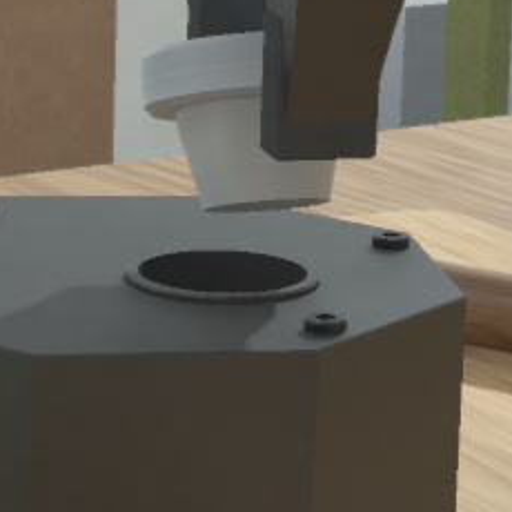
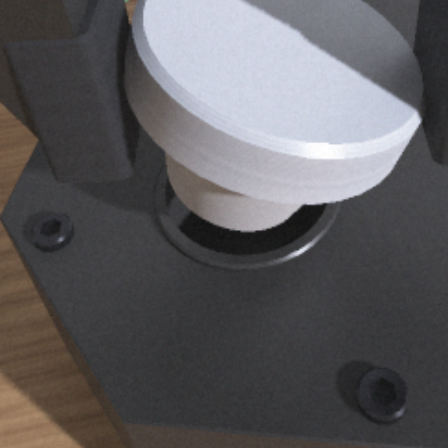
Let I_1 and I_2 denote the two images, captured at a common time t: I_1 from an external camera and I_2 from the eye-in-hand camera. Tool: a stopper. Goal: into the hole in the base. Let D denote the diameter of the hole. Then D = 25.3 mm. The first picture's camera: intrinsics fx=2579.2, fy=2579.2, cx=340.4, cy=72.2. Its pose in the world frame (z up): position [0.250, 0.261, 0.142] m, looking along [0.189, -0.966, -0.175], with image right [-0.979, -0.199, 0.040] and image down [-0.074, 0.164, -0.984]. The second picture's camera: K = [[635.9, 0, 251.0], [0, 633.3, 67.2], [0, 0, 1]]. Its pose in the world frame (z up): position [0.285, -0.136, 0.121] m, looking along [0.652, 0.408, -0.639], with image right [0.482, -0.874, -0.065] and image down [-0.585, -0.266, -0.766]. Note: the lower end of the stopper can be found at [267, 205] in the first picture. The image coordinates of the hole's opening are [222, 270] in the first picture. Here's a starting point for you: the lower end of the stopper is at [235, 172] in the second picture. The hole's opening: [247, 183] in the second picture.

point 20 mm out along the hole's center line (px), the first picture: [227, 139]
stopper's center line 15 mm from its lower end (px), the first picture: [260, 105]
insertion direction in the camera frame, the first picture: [-0.04, 0.98, 0.18]
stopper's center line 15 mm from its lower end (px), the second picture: [266, 92]
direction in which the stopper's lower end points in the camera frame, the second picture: [-0.26, 0.75, 0.60]
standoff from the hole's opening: 9.9 mm
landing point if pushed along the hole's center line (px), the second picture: [241, 217]
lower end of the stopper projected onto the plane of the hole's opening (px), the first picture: [264, 270]
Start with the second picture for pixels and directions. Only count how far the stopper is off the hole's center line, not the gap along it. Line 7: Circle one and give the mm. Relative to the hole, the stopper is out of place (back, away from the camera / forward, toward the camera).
Forward, toward the camera, 6.2 mm
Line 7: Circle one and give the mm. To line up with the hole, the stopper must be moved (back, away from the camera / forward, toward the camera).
Back, away from the camera, 6.2 mm
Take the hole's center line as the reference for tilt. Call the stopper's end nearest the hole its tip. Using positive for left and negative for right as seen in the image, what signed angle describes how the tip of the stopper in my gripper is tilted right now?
19°
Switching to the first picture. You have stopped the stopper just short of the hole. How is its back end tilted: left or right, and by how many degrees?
Left, 6°
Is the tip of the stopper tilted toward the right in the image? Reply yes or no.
yes
